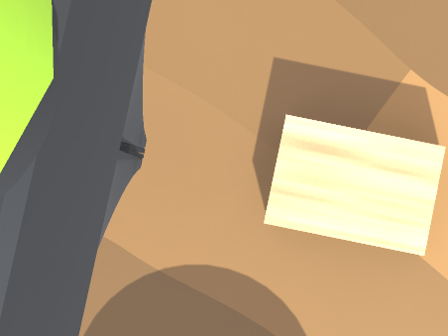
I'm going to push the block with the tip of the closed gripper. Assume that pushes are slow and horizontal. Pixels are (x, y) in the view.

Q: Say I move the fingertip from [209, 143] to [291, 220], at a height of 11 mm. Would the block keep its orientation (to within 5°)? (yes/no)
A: no
